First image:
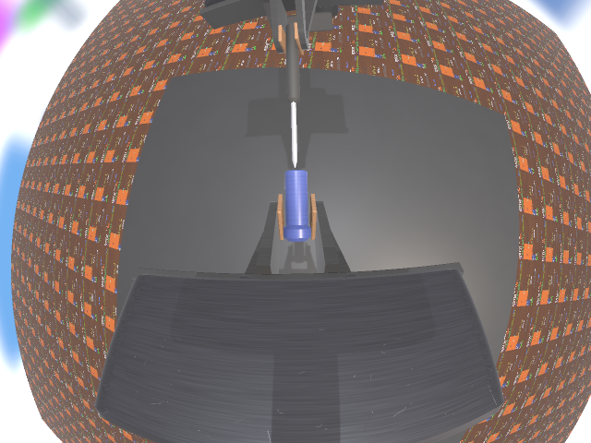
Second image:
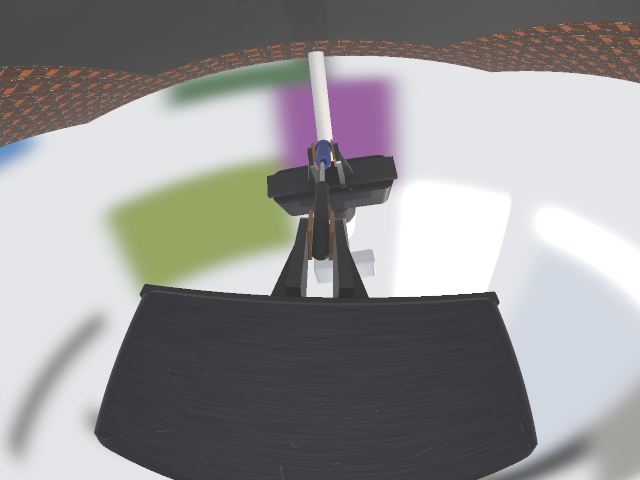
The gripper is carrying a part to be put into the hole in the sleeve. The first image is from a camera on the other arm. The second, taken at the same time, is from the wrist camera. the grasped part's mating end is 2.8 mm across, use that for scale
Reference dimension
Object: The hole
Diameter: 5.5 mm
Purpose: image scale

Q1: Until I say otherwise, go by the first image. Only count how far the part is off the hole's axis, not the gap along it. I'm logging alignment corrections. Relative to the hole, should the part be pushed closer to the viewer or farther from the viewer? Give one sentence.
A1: It should be pushed closer to the viewer.
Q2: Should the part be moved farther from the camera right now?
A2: No
